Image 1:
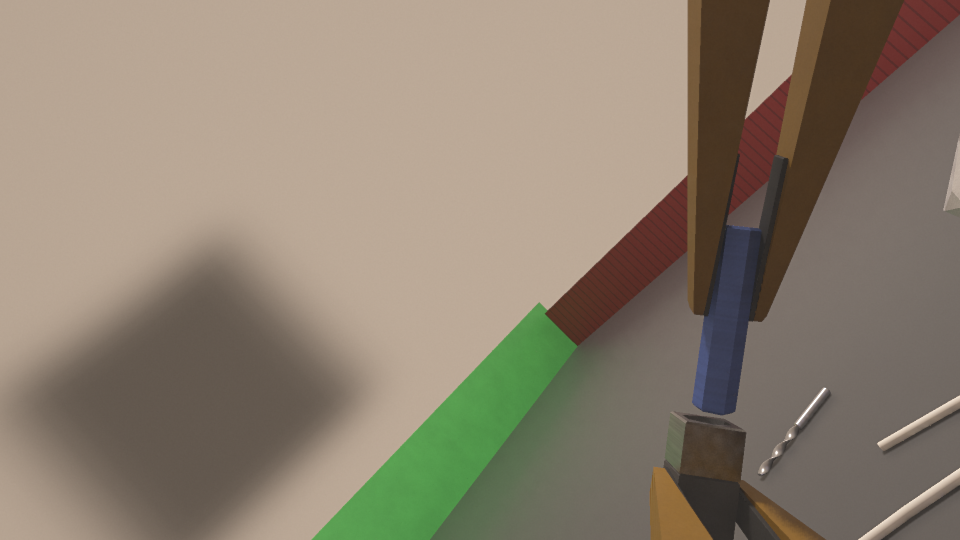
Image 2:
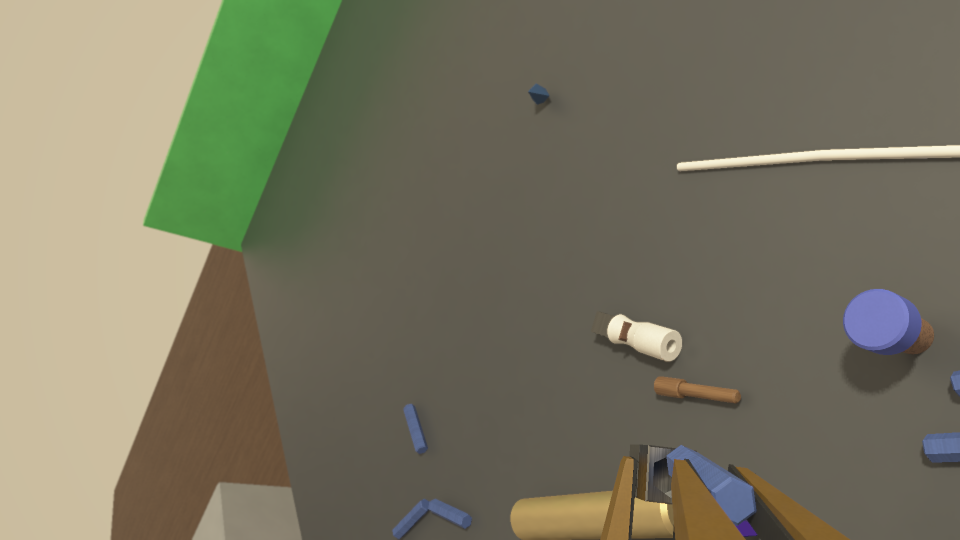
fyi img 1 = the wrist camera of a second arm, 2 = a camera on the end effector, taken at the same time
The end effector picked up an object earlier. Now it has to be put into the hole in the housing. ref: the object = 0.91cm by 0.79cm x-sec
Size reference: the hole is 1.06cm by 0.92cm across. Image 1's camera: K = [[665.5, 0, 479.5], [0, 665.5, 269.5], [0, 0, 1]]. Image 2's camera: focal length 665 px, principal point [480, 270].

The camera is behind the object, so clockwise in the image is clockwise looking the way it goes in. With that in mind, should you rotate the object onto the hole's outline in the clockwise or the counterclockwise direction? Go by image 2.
Rotate it in the clockwise direction.
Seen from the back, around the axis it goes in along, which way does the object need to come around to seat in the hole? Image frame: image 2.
Clockwise
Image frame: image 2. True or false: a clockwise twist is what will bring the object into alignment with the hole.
True
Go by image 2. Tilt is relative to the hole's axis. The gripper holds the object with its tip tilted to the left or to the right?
The tip is tilted to the right.
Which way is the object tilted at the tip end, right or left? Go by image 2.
Right
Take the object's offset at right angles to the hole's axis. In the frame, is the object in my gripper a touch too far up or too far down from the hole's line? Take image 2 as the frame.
up
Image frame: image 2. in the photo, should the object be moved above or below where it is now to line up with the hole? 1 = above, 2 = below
2
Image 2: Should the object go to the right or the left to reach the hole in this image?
The left
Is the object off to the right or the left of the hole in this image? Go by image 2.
The right
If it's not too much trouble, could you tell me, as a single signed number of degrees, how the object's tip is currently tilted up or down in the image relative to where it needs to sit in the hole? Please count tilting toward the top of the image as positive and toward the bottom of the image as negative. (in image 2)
+8.3°
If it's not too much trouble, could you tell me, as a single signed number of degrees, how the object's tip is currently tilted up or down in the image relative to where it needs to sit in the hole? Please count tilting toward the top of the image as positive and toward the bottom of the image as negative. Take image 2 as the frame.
+8.3°
